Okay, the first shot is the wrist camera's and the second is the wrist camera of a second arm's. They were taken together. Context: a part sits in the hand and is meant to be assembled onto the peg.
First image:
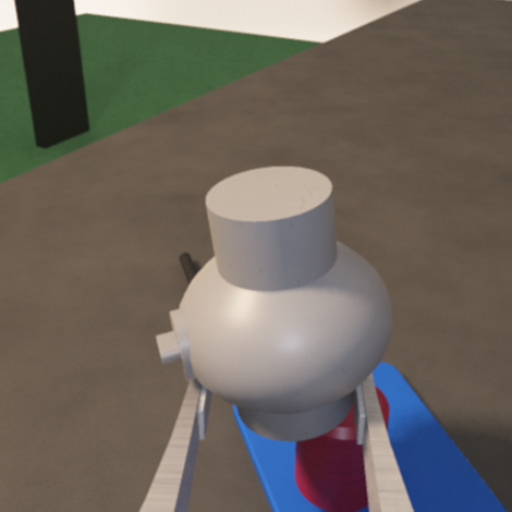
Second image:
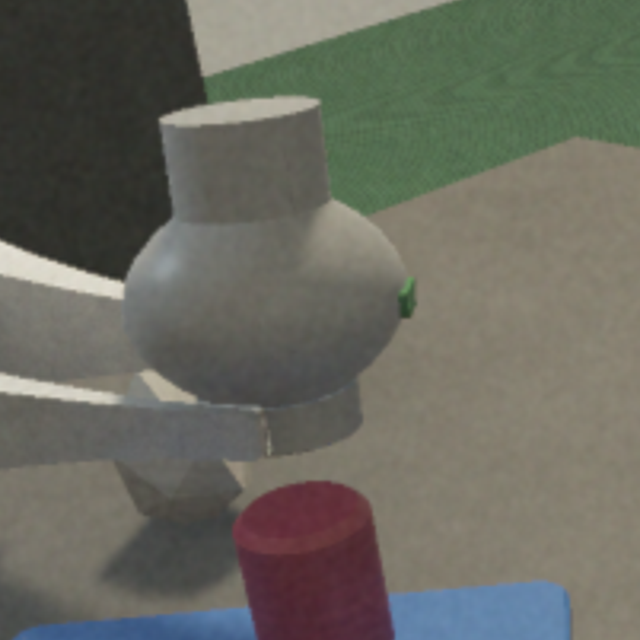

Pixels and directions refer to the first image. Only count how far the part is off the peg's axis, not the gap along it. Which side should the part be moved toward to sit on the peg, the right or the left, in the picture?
right

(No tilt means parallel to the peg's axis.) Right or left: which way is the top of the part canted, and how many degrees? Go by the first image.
Left, 7 degrees

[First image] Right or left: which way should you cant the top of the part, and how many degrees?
Right, 7 degrees

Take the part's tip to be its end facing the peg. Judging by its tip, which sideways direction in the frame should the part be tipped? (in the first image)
Left

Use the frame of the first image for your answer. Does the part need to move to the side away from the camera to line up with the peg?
Yes

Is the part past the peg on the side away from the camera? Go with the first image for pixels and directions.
No
